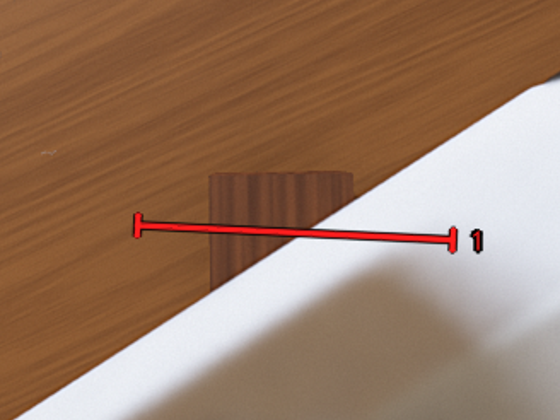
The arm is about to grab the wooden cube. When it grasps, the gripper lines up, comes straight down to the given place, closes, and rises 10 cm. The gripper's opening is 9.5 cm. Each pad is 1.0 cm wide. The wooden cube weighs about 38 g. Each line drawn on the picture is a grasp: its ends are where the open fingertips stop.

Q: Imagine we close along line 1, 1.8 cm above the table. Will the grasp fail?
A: No.
